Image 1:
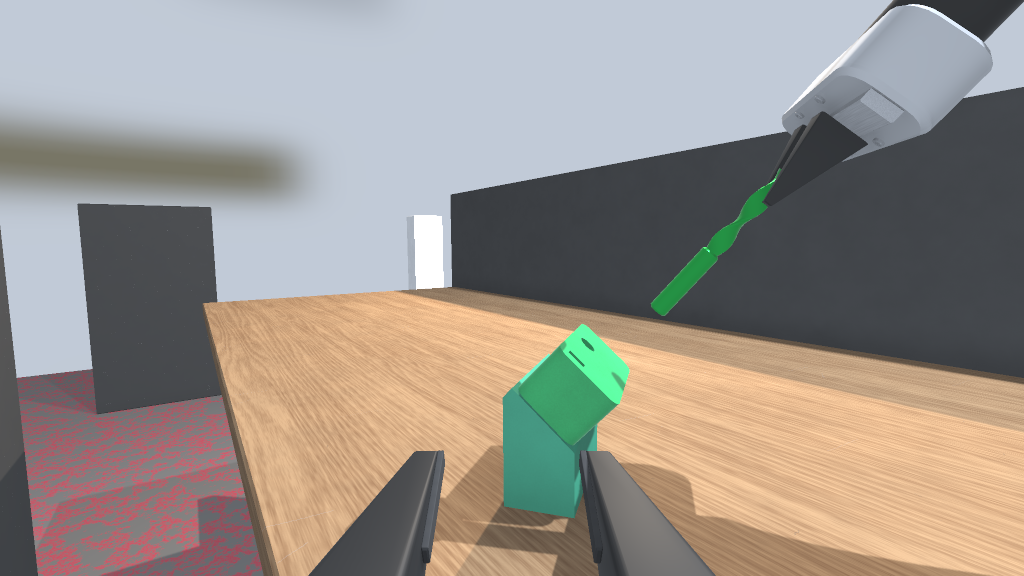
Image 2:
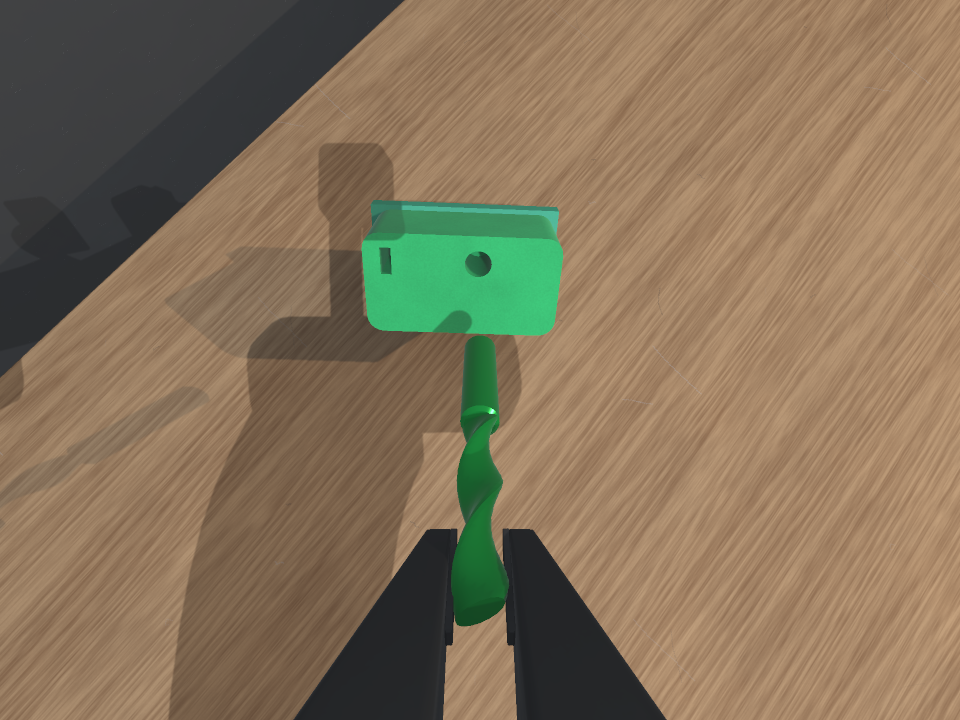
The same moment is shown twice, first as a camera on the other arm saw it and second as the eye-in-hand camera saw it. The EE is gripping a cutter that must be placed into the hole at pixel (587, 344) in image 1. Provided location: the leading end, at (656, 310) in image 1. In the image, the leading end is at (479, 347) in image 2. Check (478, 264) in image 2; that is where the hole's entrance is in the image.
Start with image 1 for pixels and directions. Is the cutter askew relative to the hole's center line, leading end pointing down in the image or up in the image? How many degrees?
3° down
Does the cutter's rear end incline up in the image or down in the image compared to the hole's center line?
Up
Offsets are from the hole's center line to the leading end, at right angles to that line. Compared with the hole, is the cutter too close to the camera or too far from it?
Too far
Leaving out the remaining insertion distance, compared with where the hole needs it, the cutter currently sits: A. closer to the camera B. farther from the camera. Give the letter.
B
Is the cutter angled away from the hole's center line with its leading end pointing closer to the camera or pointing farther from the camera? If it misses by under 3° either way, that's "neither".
neither
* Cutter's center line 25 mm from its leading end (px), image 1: (687, 278)
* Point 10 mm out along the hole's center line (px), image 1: (599, 333)
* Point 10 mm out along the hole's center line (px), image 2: (478, 273)
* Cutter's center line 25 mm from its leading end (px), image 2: (479, 386)
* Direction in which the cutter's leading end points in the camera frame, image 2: [0.00, -0.48, 0.88]
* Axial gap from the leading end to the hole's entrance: 42.4 mm
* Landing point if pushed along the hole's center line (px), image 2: (479, 296)
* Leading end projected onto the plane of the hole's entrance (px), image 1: (604, 360)
